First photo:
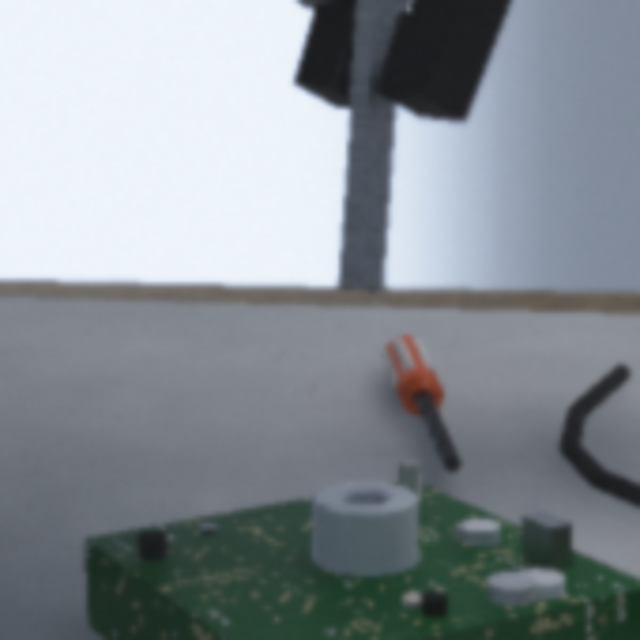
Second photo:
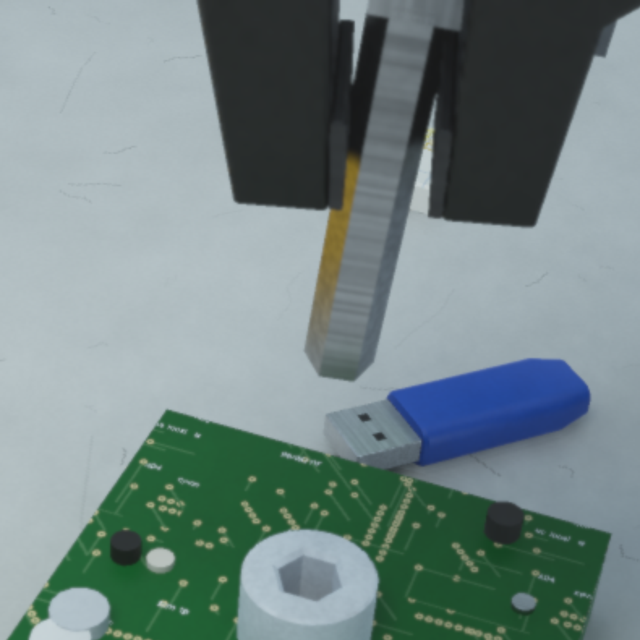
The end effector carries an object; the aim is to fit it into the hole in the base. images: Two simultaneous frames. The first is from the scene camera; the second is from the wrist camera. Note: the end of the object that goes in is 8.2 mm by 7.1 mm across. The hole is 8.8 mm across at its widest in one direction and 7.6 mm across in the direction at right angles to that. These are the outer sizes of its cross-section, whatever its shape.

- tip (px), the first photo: [360, 290]
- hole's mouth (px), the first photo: [364, 496]
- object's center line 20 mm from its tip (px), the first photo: [369, 170]
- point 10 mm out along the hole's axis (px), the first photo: [363, 438]
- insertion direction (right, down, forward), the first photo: [0.04, 0.99, 0.14]
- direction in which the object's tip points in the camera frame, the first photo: [-0.07, 1.00, -0.03]
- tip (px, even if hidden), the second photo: [338, 359]
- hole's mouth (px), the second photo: [310, 574]
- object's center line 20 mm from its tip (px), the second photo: [364, 234]
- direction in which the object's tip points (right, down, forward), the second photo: [-0.19, 0.61, 0.77]
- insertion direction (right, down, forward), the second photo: [-0.13, 0.76, 0.64]
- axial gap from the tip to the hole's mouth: 35.1 mm
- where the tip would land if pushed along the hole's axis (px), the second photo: [314, 578]
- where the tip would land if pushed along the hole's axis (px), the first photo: [365, 494]
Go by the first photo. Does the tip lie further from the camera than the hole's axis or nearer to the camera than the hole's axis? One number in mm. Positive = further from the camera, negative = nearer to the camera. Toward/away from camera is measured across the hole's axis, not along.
0.9
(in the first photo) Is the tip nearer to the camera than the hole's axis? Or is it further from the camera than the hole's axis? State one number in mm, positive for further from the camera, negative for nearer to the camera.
0.9
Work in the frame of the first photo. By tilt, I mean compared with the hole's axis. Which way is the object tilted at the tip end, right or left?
Left
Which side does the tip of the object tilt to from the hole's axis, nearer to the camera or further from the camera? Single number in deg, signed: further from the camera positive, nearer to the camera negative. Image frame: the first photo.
-11
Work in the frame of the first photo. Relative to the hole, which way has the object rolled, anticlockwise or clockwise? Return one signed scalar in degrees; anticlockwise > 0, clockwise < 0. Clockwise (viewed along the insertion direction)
15
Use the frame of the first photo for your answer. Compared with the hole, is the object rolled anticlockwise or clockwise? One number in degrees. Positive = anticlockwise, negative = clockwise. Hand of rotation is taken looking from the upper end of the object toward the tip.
15
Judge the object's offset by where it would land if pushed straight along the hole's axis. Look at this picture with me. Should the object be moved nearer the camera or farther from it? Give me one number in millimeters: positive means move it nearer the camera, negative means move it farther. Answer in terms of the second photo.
-0.8 mm
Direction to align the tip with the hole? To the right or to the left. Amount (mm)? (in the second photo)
0.6 mm left
